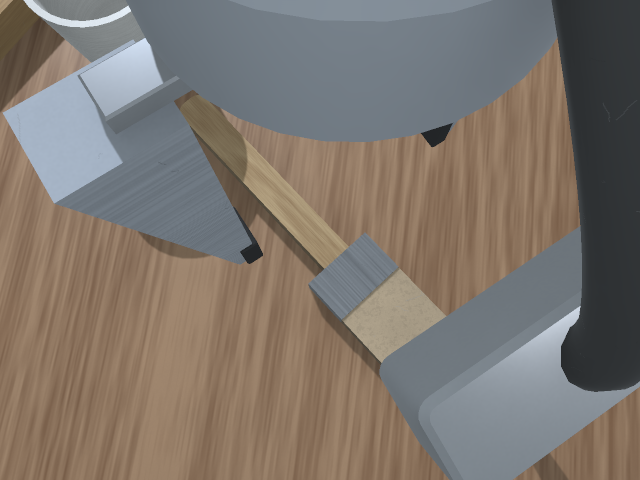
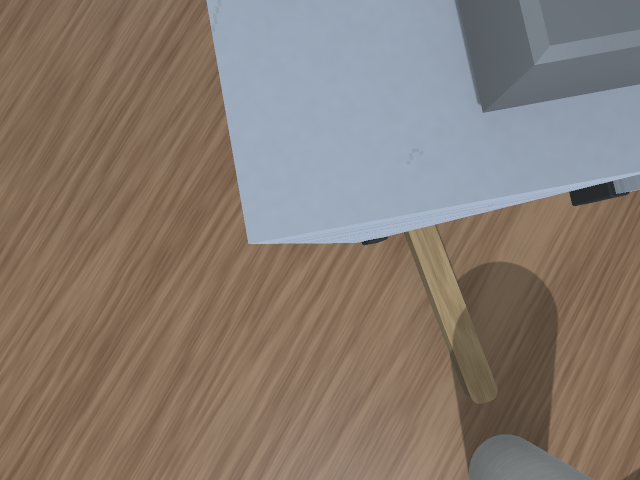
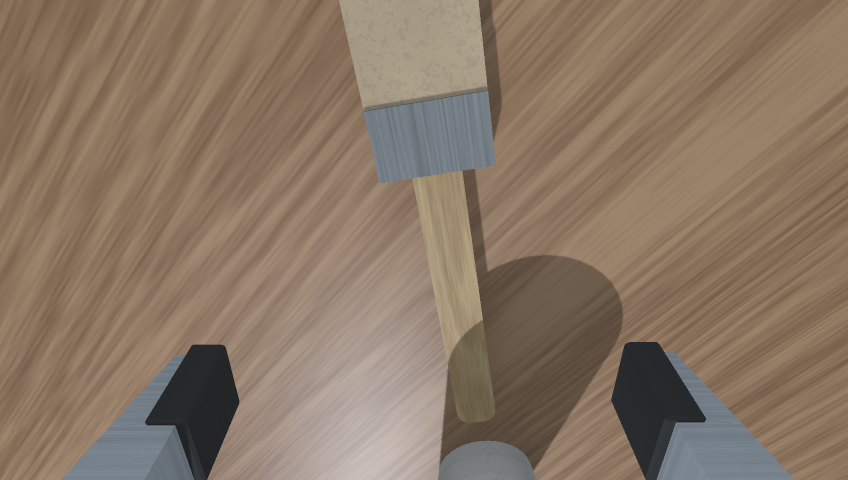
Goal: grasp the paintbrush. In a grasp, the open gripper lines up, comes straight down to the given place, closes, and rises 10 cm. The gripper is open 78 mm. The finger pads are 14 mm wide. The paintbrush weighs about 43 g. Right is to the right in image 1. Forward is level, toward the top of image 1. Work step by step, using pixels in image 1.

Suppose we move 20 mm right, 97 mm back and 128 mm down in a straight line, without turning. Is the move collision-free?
Path of the gripper's tip: [338, 184] to [371, 423]
Height above the table: 103 mm to -25 mm
After 115 mm, a finger hits the paintbrush at [418, 317].
Answer: No
